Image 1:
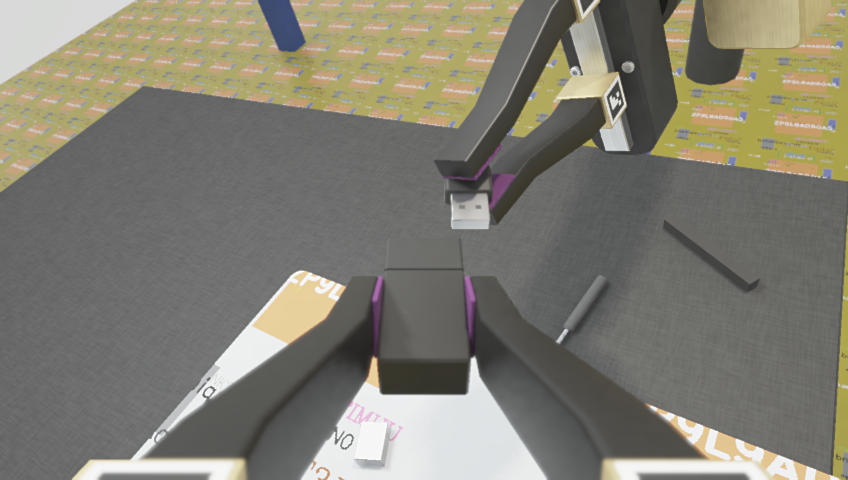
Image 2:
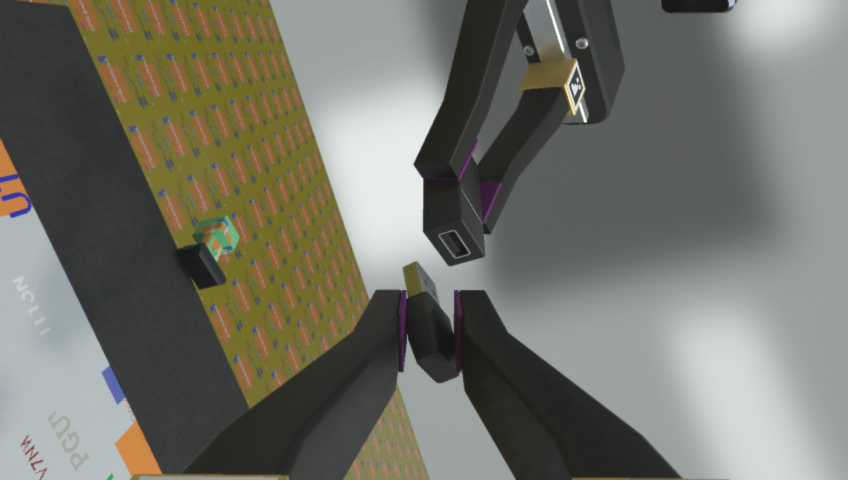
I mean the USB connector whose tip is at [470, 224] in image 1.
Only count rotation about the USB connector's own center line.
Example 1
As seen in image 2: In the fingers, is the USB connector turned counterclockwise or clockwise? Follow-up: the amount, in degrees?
25° counterclockwise

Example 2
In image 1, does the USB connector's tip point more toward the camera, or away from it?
toward

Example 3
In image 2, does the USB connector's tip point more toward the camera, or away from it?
away
